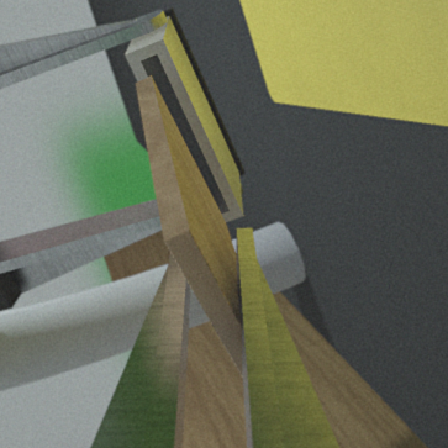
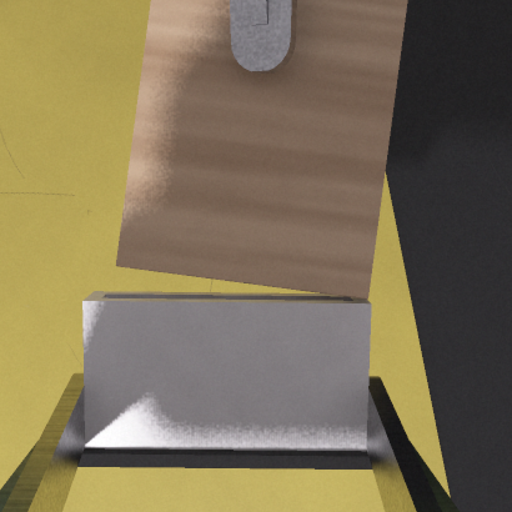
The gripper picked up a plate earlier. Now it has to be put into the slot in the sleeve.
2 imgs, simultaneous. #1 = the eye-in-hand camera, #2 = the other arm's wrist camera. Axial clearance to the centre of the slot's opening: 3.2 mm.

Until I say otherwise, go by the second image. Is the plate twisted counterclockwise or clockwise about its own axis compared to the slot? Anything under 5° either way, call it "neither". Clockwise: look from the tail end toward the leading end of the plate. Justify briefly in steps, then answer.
Across its leading end, its midline runs from (117, 266) to (365, 298)
Matched to the slot, that would run from (117, 266) to (366, 298)
So it's rolled about 1° counterclockwise
=> neither
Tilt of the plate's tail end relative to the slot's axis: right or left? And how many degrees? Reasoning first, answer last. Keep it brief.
Leading end at (242, 282)
30 mm back along its center line: (262, 125)
If it were straight, that would be at (244, 121)
The difference has a component of 19.4 px right
At about 5.37 px/mm, that's 19.4 / 5.37 = 3.6 mm
Its tail end leans asin(3.6 / 30) = 7° that way, so its leading end points left
=> 7° right
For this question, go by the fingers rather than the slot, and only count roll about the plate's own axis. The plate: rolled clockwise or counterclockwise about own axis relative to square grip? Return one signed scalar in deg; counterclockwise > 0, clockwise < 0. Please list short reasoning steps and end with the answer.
Across its leading end, its midline runs from (117, 266) to (365, 298)
Square in the fingers, that would run from (132, 266) to (367, 300)
So it's rolled about 22° counterclockwise
=> 22
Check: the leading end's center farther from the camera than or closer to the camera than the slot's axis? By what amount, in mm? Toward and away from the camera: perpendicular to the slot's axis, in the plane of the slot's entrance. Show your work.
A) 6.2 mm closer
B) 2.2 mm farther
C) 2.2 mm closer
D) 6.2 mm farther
The second image: leading end at (242, 282), slot at (227, 297)
The first image: leading end at (183, 156), slot at (187, 139)
Let g be the gap along the axis, d the offset away from the second image's camera, and s the offset to the right in the second image
s ≈ 2.8 mm
In the second image it looks 2.8 mm out along the axis: 0.98 g + 0.18 d = 2.8
In the first image it looks -0.7 mm across the axis (right is positive): 0.89 d + 0.46 s = -0.7
Solving: g = 3.3 mm, d = -2.2 mm
=> C
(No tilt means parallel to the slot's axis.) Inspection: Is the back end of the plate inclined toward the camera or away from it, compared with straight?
The back end is inclined 7° away from the camera.
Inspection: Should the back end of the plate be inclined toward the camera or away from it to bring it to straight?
The back end should be inclined 7° toward the camera.
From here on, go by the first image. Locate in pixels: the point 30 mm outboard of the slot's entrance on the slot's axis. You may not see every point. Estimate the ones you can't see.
(183, 190)
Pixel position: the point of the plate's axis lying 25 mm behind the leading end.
(197, 205)
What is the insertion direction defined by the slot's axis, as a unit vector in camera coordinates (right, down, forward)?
[-0.03, -0.36, 0.93]
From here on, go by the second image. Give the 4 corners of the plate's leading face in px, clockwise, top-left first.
(115, 266), (119, 266), (363, 298), (368, 299)
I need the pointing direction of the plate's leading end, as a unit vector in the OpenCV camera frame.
[-0.13, 0.99, 0.00]
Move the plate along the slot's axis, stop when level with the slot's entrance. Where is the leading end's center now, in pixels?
(241, 299)
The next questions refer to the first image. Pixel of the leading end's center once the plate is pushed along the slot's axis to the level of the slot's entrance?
(183, 151)
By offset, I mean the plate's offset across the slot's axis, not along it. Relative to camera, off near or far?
Far
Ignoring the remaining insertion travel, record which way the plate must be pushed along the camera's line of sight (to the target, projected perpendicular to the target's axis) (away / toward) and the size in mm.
Toward, 3.5 mm
